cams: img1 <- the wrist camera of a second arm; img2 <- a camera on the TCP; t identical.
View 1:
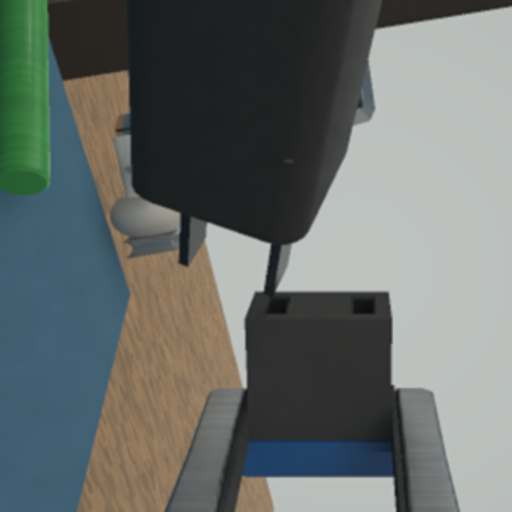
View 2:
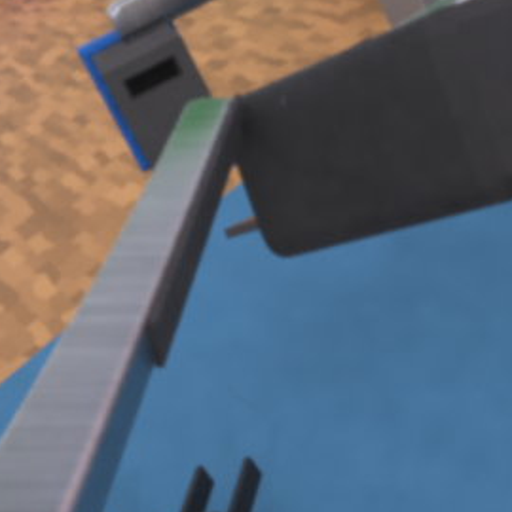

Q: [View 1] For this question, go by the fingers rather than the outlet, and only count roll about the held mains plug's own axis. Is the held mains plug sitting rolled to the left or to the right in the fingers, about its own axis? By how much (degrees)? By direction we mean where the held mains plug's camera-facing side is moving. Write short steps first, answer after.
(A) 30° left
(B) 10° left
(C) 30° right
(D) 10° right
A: Across its tip, its midline runs from (187, 250) to (280, 282)
Square in the fingers, that would run from (203, 236) to (265, 298)
So it's rolled about 30° to the right
So: C

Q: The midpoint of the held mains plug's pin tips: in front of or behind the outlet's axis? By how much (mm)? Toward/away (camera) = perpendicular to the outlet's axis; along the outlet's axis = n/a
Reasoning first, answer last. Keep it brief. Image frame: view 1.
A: View 1: tip at (233, 266), outlet at (320, 304)
View 2: tip at (226, 187), outlet at (172, 114)
Let g be the gap along the axis, d the offset away from view 1's camera, and s the offset to the right in view 1
s ≈ -12.3 mm
In view 1 it looks 5.6 mm out along the axis: 0.95 g + 0.32 d + 0.02 s = 5.6
In view 2 it looks -0.2 mm across the axis (right is positive): -1.0 d + 0.06 s = -0.2
Solving: g = 6.3 mm, d = -0.5 mm
So: 0.5 mm in front

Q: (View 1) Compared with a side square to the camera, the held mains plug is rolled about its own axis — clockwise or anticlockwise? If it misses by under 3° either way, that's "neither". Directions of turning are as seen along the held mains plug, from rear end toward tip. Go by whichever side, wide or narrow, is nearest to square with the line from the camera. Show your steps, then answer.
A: Across its tip, its midline runs from (187, 250) to (280, 282)
Square to the camera, that would run from (183, 261) to (283, 272)
So it's rolled about 17° clockwise
So: Clockwise

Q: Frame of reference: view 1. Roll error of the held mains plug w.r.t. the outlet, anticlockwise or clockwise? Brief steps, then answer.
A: Across its tip, its midline runs from (187, 250) to (280, 282)
Matched to the outlet, that would run from (183, 258) to (282, 274)
So it's rolled about 13° clockwise
So: Clockwise

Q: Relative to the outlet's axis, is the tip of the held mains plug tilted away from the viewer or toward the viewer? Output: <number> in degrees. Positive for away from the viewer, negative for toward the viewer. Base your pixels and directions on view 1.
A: 33

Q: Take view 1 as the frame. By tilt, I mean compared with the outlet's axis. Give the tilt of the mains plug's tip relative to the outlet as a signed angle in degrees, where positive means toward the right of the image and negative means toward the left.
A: -7°

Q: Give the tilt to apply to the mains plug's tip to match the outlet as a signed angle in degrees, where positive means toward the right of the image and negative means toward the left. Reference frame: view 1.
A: +7°
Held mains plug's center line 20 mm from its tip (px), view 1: (245, 162)
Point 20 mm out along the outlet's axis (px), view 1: (318, 169)
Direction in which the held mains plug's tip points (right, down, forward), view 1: [-0.18, 0.65, 0.74]
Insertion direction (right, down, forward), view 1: [0.00, 0.96, 0.28]
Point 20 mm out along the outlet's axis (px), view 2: (195, 144)
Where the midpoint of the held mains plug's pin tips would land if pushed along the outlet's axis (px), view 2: (217, 176)
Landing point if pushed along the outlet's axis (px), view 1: (235, 308)

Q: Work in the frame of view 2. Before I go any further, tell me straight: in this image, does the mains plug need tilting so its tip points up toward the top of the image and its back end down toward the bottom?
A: Yes

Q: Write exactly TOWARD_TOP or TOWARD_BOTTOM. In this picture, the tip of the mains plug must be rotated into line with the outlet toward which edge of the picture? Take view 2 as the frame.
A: TOWARD_TOP

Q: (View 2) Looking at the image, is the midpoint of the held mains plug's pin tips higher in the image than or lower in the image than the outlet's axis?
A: Lower

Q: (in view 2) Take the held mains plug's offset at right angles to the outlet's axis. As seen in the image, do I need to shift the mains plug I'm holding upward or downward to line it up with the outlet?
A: upward
